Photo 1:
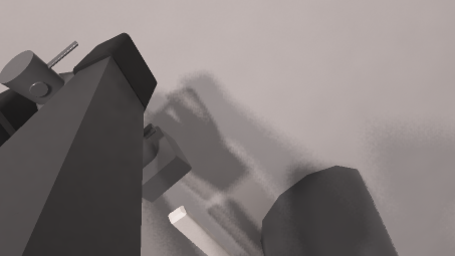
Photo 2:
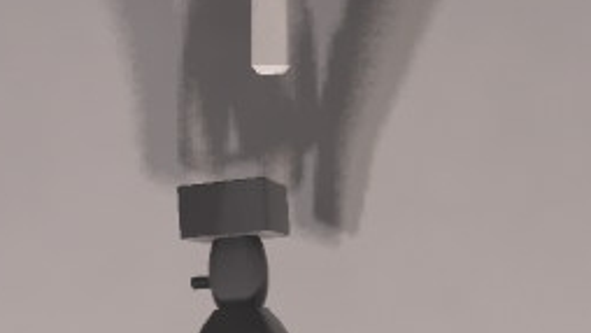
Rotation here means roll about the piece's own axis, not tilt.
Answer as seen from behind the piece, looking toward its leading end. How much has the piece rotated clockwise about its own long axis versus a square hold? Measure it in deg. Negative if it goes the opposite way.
-18
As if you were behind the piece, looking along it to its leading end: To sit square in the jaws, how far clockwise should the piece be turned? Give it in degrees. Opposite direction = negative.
18
